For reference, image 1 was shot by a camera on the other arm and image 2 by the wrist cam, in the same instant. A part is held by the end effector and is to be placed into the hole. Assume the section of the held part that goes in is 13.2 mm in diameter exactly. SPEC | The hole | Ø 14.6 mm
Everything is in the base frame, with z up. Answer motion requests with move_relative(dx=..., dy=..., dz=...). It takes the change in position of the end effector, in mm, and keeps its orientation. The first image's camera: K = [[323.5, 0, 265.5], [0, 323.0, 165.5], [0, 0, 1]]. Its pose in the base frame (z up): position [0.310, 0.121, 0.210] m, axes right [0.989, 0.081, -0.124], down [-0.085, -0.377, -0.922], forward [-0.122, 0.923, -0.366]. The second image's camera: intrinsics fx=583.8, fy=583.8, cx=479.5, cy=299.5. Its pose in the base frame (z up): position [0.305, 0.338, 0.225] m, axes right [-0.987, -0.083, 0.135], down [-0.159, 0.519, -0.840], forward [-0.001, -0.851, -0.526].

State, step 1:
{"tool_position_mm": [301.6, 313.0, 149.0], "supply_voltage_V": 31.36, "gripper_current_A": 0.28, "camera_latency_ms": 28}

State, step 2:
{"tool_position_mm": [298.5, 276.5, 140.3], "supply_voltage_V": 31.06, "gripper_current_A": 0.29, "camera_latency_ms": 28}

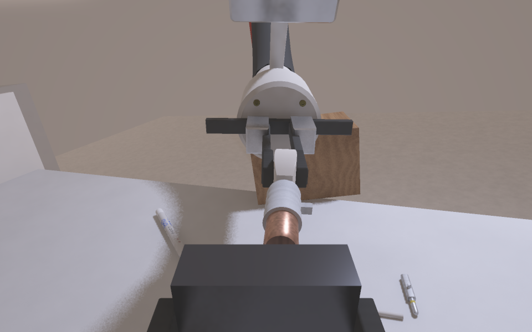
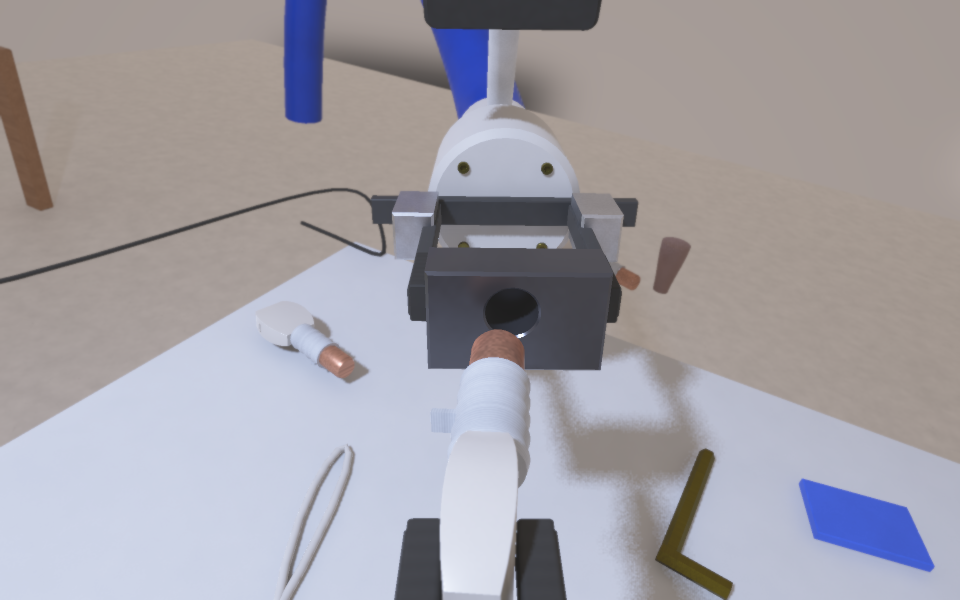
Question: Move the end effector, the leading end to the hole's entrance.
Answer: move_relative(dx=-2.6, dy=-14.4, dz=1.7)
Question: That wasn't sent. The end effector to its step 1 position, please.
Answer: move_relative(dx=3.1, dy=36.5, dz=8.7)
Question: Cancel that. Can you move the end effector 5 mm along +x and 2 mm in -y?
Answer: move_relative(dx=5.0, dy=-2.0, dz=0.0)
